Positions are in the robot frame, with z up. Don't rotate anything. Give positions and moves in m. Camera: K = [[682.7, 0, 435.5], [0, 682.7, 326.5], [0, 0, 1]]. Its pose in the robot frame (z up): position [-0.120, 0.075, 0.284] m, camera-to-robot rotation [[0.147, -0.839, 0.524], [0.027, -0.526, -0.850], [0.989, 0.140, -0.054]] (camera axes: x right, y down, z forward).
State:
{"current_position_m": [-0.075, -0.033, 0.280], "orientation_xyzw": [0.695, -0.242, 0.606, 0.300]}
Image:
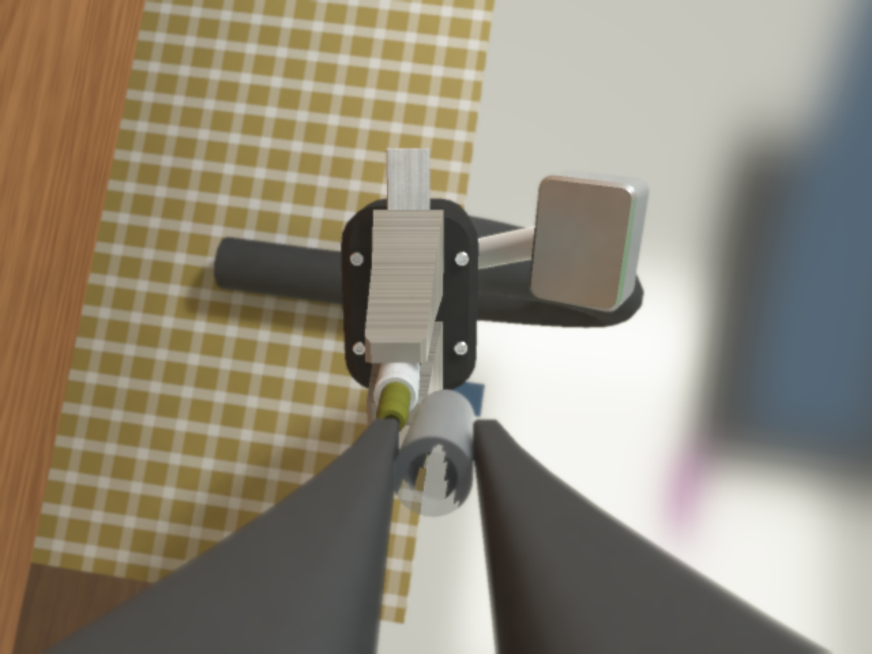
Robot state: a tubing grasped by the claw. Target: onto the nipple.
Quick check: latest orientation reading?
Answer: [0.695, -0.242, 0.606, 0.300]
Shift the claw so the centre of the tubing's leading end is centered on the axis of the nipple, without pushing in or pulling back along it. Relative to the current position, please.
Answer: [-0.003, -0.001, -0.011]
